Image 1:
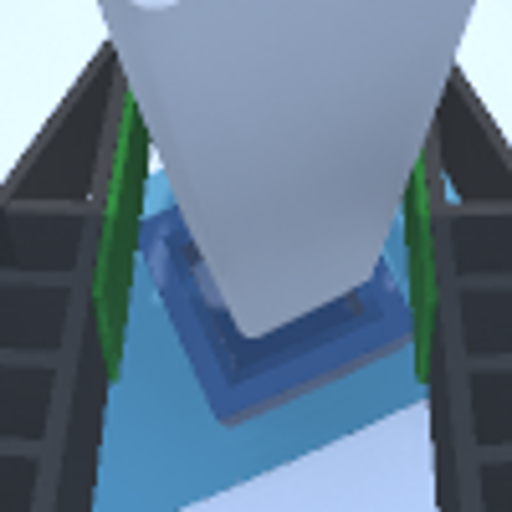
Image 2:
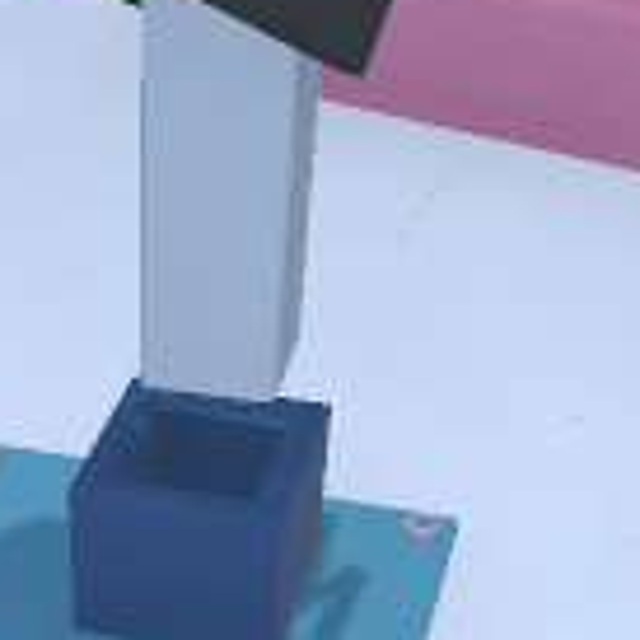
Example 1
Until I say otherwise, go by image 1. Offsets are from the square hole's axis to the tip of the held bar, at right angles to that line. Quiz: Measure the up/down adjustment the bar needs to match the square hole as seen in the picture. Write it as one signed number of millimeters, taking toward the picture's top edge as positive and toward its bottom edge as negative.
-2.0 mm

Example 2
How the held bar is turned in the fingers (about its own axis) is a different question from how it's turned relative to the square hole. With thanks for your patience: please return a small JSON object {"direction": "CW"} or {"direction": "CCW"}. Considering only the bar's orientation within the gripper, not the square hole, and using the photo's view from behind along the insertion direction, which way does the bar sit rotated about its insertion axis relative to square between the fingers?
{"direction": "CCW"}

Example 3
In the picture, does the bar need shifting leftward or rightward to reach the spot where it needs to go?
It needs shifting leftward.

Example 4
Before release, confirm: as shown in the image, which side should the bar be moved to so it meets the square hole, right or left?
Left

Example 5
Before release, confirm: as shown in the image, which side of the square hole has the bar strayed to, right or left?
Right
